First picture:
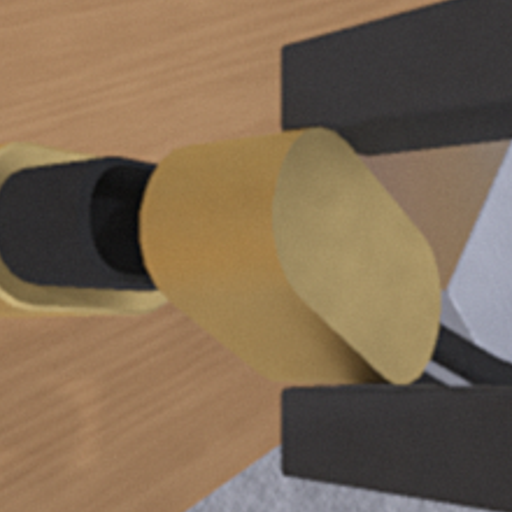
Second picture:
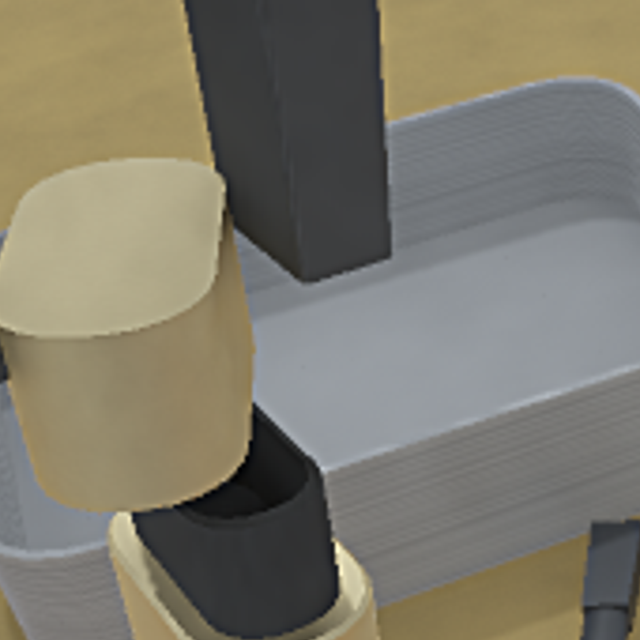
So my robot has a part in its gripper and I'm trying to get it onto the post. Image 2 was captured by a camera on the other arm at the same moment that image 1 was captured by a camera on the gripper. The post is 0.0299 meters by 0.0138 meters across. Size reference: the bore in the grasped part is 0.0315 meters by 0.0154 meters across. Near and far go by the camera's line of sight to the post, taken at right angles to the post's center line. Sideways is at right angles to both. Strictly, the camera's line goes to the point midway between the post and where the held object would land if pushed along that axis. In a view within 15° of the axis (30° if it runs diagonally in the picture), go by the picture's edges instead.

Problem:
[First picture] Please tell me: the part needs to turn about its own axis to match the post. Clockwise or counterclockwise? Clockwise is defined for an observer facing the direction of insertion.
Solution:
counterclockwise
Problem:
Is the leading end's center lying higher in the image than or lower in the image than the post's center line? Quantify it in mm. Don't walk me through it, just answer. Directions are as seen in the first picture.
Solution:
5.5 mm lower
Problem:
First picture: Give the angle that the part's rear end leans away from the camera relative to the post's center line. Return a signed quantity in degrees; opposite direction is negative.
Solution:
0.0
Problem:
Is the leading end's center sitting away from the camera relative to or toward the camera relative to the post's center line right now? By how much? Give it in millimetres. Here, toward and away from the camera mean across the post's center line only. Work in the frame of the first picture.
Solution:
1.7 mm away
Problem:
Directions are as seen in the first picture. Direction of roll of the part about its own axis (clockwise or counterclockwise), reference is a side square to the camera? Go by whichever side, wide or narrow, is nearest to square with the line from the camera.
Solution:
clockwise
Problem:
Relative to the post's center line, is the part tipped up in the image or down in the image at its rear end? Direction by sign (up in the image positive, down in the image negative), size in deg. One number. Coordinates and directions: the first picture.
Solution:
0.0
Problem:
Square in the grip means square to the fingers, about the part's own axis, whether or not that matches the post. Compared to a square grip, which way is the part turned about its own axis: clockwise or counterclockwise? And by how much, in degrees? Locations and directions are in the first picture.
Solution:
27.1° clockwise
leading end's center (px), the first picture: [239, 270]
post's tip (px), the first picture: [173, 226]
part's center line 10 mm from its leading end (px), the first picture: [311, 266]
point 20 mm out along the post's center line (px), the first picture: [314, 214]
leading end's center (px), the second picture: [153, 406]
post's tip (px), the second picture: [211, 447]
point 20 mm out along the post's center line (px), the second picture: [171, 264]
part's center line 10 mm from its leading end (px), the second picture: [130, 311]
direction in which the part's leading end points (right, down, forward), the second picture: [0.00, 0.80, 0.60]
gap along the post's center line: 8.0 mm
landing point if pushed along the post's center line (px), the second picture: [170, 476]
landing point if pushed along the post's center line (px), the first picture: [186, 272]
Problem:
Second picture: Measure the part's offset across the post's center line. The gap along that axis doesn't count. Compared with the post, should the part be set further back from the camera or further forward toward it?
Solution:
Further back
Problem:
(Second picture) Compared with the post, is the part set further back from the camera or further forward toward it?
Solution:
Further forward
